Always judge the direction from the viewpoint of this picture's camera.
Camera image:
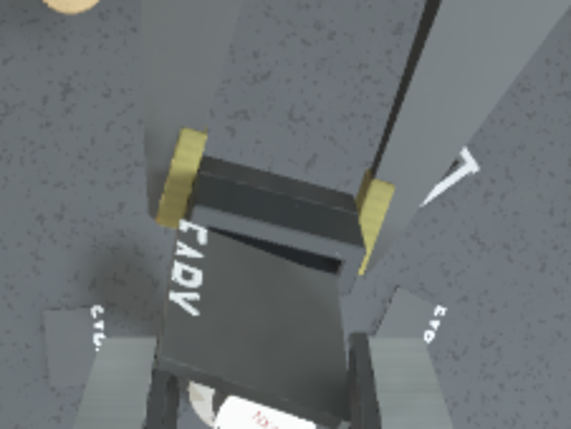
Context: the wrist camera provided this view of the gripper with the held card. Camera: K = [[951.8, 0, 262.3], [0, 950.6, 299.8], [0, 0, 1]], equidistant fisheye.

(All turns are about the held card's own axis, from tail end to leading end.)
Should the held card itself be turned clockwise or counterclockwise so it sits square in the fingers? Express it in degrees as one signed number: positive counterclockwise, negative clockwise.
23.7
